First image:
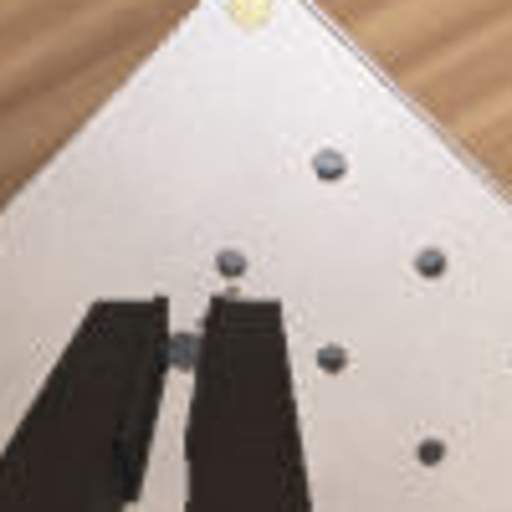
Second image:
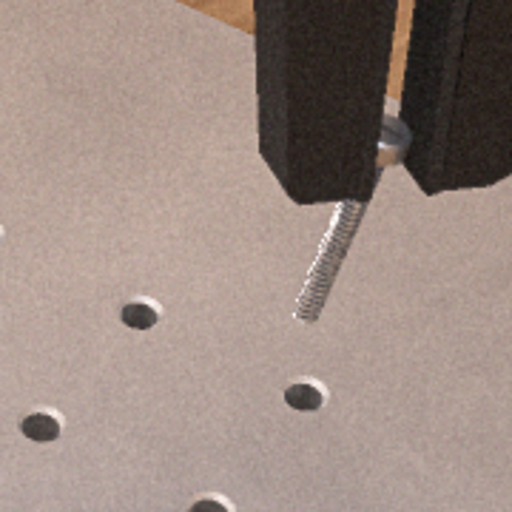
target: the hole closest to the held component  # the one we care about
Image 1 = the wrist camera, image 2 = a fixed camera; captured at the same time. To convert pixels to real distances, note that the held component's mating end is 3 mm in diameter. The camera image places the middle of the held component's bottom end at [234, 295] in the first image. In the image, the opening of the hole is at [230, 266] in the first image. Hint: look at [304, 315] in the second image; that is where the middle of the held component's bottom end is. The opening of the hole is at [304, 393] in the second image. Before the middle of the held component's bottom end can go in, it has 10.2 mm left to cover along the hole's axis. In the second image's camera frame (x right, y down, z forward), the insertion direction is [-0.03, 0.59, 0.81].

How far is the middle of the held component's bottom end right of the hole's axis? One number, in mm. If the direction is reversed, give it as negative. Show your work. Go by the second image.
Tip at [304, 315], hole at [304, 393]
Gap along the axis ≈ 10.2 mm
Pushed straight in, it lands at [287, 383]
Its miss has a component of 19.4 px left
Scale that way ≈ 9.37 px/mm
Offset = 19.4 / 9.37 = 2.1 mm
Answer: -2.1

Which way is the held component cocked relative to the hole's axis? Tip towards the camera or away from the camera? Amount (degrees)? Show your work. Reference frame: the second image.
If it were straight, the held component would be seen about 46° from end-on
It's seen about 52° from end-on
Its rear end leans 52 - 46 = 6° away from the camera, so its tip points towards the camera
Answer: 6 degrees towards
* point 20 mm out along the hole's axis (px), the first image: [216, 302]
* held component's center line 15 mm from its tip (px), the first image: [206, 328]
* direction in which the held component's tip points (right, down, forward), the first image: [0.16, -0.24, 0.96]
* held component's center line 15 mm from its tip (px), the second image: [352, 205]
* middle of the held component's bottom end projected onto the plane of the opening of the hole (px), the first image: [240, 277]

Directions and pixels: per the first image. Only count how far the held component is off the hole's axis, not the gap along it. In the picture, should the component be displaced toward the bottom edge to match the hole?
No

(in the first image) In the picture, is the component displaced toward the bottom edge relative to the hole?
Yes
